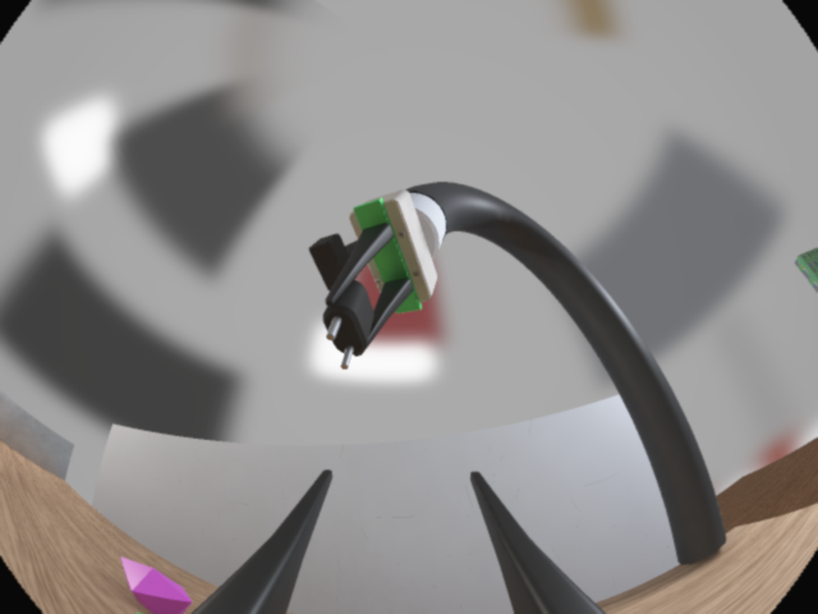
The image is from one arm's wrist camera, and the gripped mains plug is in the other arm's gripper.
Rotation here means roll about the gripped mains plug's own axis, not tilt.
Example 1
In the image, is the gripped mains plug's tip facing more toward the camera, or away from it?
Toward
